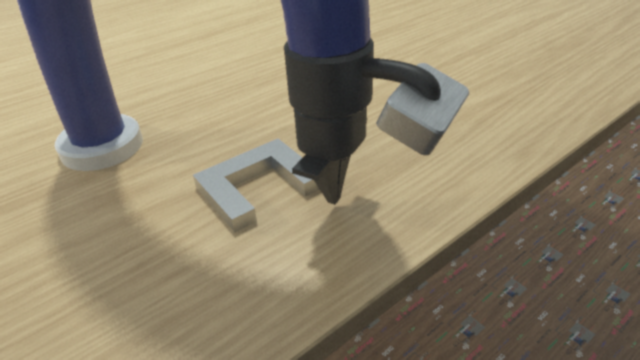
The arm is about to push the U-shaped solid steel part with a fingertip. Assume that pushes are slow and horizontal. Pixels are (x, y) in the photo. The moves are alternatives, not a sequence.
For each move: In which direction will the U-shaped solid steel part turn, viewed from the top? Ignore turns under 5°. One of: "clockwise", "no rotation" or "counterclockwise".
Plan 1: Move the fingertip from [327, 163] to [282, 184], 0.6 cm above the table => clockwise
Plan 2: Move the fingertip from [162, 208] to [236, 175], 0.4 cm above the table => clockwise
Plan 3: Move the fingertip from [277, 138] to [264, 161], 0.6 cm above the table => clockwise
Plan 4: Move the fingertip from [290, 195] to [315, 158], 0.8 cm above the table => counterclockwise
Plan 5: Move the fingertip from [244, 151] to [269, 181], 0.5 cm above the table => clockwise
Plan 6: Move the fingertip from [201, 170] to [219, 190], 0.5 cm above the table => counterclockwise
